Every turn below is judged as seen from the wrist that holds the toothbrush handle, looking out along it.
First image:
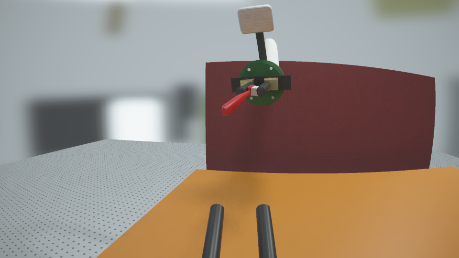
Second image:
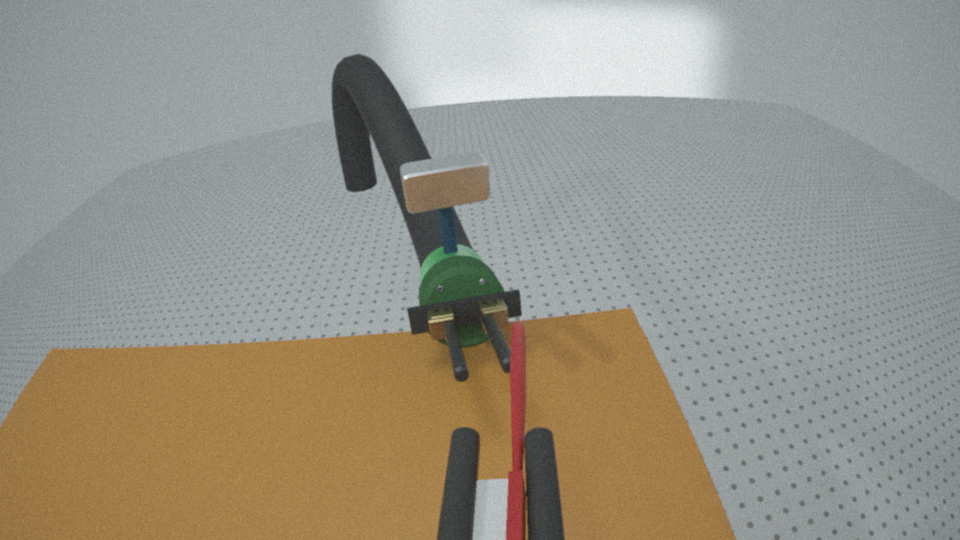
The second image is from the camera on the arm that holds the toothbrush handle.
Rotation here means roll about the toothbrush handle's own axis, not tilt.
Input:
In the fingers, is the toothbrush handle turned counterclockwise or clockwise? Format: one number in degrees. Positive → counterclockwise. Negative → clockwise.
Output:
8
